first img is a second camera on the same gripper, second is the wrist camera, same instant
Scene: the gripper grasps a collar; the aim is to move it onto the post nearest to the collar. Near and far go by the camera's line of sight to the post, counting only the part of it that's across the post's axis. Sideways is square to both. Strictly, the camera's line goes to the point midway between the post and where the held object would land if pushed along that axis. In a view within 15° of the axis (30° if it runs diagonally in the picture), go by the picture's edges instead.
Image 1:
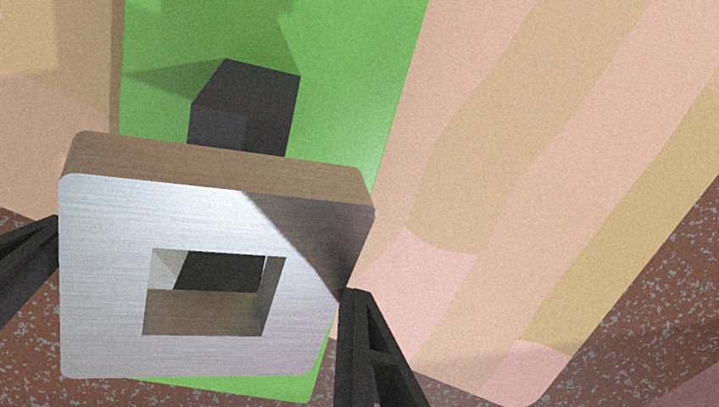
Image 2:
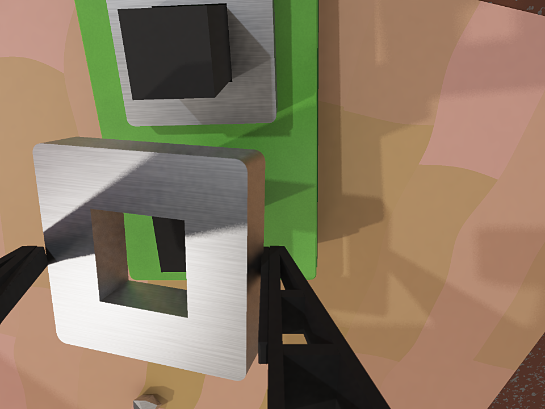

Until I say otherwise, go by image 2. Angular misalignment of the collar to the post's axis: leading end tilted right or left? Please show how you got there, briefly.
Leading end at [166, 244]
10 mm back along its center line: [147, 257]
If it were straight, that would be at [156, 263]
The difference has a component of 10.2 px left
At about 3.84 px/mm, that's 10.2 / 3.84 = 2.7 mm
Its back end leans asin(2.7 / 10) = 16° that way, so its leading end points right
So: Right

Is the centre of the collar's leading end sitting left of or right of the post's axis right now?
Left

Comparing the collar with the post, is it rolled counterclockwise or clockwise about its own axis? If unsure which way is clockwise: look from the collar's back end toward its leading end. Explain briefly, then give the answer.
Across its leading end, its midline runs from [161, 142] to [170, 334]
Matched to the post, that would run from [157, 142] to [173, 334]
So it's rolled about 2° clockwise
So: Clockwise

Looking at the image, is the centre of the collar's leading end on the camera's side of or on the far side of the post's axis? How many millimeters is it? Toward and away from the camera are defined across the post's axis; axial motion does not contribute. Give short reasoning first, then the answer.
Image 2: leading end at [166, 244], post at [191, 241]
Image 1: leading end at [211, 252], post at [234, 160]
Let g be the gap along the axis, d the offset away from image 2's camera, and s the offset to the right in image 2
s ≈ -6.7 mm
In image 2 it looks 3.7 mm out along the axis: 0.53 g + 0.85 d + 0.03 s = 3.7
In image 1 it looks 22.1 mm out along the axis: 0.44 g - 0.85 d - 0.28 s = 22.1
Solving: g = 24.9 mm, d = -10.9 mm
So: Camera's side, 10.9 mm

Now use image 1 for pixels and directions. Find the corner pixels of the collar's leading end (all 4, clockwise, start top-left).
[72, 127], [364, 167], [301, 333], [71, 329]

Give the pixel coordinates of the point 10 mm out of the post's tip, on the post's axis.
[228, 176]

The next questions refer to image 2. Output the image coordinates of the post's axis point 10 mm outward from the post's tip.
[185, 256]

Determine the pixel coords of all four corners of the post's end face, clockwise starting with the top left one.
[150, 208], [224, 207], [230, 272], [161, 272]

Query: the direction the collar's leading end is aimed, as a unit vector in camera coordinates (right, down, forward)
[0.28, -0.27, 0.92]

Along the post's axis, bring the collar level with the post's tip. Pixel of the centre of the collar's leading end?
[186, 208]

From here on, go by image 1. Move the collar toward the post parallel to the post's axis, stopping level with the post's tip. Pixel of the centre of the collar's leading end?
[229, 201]
